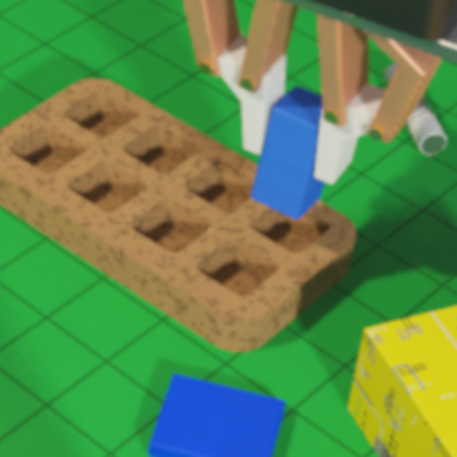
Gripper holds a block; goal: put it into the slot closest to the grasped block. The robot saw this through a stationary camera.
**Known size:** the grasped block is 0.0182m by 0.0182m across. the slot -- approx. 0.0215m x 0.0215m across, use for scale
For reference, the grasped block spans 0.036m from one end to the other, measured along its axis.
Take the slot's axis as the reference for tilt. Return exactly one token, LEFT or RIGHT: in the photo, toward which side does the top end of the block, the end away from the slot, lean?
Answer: RIGHT
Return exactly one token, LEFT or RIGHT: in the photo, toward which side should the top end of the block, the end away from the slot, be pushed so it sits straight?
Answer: LEFT
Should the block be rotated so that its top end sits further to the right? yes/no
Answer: no
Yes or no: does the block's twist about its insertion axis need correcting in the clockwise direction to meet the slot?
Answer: Yes
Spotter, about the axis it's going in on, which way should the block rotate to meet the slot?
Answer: Clockwise
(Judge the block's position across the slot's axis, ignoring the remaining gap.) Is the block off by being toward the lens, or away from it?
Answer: Toward the lens, 9 mm.
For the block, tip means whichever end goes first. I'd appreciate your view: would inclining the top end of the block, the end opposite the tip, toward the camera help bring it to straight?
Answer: Yes
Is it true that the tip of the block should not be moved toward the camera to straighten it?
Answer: Yes
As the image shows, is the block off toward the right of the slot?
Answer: No
